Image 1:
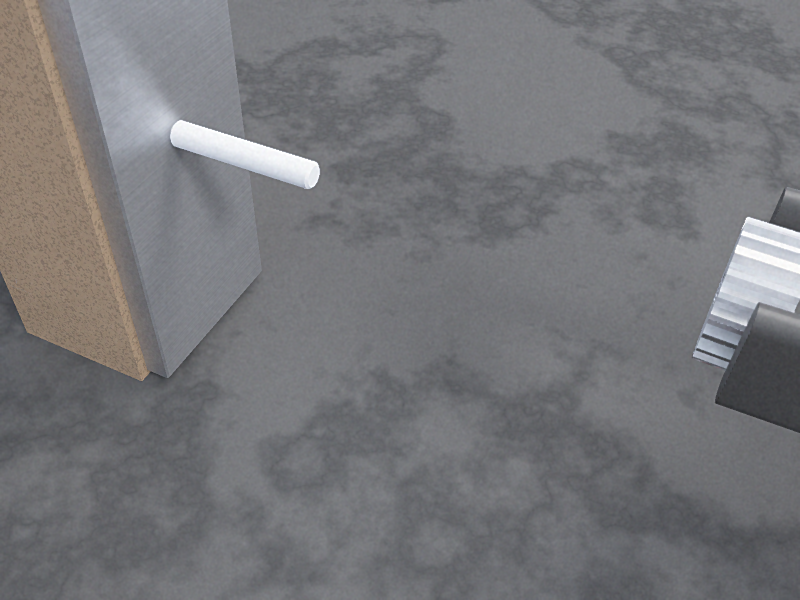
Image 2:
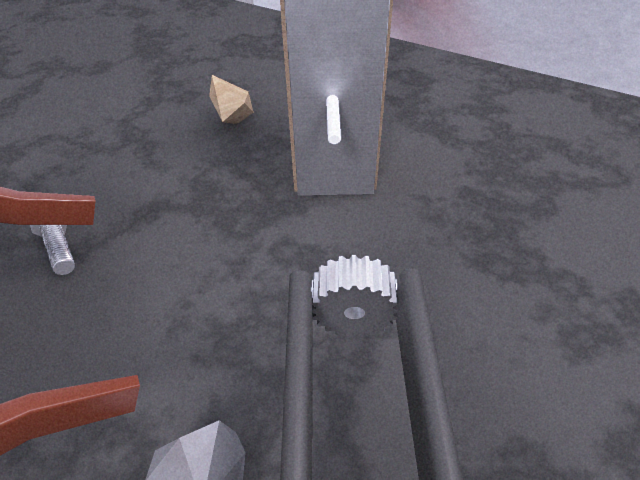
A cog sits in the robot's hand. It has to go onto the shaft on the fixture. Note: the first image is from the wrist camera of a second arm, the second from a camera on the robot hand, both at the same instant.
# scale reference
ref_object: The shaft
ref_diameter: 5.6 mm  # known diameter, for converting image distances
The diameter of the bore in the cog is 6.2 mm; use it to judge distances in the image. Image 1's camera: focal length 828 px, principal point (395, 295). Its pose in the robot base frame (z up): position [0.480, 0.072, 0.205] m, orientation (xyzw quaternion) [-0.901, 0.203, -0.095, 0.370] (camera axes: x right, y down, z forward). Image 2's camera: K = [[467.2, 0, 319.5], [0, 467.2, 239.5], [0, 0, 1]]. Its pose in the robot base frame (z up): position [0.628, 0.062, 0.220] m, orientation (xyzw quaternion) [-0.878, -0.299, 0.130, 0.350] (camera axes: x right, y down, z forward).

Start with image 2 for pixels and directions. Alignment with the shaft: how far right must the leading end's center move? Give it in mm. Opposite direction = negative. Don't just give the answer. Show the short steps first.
Leading end at (354, 282), shaft at (334, 139)
Gap along the axis ≈ 78.8 mm
Pushed straight on, it lands at (343, 138)
Its miss has a component of 8.8 px right
Scale that way ≈ 2.33 px/mm
Offset = 8.8 / 2.33 = 3.8 mm
=> -3.8
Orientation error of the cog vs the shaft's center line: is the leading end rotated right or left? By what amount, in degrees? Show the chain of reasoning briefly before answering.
Leading end at (354, 282)
10 mm back along its center line: (354, 309)
If it were straight, that would be at (356, 309)
The difference has a component of 1.5 px left
At about 3.36 px/mm, that's 1.5 / 3.36 = 0.4 mm
Its tail end leans asin(0.4 / 10) = 2° that way, so its leading end points right
=> Right, 2 deg
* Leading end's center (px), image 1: (719, 288)
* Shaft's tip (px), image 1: (314, 176)
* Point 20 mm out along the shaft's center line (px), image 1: (404, 205)
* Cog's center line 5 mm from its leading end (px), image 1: (748, 298)
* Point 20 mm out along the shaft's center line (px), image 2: (335, 168)
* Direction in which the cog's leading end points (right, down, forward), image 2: [0.04, -0.72, 0.69]
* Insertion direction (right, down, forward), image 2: [-0.01, -0.72, 0.69]
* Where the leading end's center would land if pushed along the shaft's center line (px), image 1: (323, 165)
